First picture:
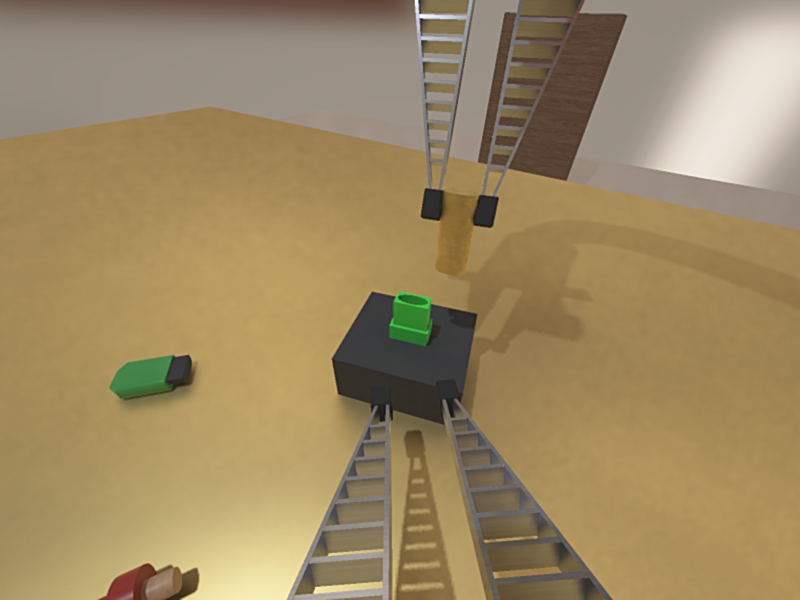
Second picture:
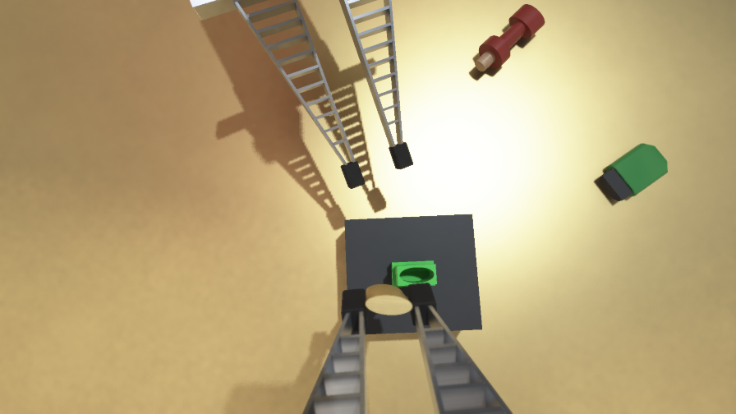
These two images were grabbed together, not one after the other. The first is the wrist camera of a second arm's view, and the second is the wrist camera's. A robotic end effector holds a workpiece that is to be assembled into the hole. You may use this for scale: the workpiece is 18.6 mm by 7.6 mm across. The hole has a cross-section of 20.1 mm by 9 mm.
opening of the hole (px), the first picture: (412, 299)
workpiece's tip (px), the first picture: (449, 271)
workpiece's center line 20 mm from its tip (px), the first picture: (453, 241)
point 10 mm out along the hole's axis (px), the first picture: (413, 287)
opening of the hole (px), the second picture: (416, 275)
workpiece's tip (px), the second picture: (384, 291)
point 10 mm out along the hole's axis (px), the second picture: (418, 275)
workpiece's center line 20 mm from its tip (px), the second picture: (385, 296)
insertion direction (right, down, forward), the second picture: [0.02, 0.14, 0.99]
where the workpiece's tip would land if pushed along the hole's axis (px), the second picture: (383, 288)
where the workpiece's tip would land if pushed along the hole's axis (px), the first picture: (445, 299)
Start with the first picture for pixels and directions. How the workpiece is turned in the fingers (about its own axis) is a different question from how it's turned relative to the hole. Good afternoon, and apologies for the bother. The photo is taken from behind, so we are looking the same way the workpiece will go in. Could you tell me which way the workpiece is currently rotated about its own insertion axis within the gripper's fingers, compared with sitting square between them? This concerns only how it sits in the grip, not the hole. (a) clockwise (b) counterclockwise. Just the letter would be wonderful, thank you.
a
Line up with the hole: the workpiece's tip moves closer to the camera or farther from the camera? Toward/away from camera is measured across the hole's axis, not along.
closer
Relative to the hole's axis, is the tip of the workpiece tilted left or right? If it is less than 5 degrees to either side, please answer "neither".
neither
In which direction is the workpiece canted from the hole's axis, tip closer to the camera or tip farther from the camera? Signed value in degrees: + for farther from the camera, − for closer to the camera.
-2
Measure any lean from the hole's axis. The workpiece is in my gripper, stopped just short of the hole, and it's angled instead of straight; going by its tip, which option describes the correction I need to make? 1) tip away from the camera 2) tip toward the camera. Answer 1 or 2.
1
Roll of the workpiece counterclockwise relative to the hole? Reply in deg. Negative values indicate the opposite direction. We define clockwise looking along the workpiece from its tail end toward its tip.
-6
